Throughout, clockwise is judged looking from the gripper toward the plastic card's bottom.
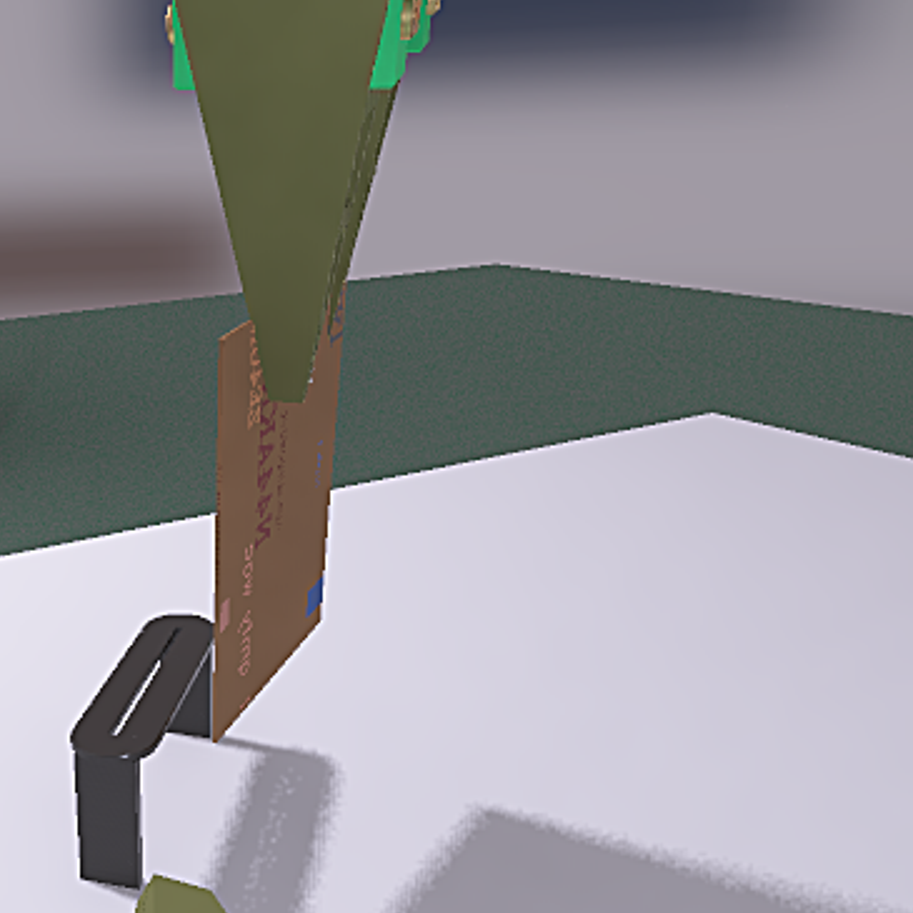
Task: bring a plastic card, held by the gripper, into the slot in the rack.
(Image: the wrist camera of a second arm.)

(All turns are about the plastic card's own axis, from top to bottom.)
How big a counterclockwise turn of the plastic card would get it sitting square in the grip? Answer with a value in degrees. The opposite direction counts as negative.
+15

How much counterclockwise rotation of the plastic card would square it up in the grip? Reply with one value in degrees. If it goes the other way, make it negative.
+15

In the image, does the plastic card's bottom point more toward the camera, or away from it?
away
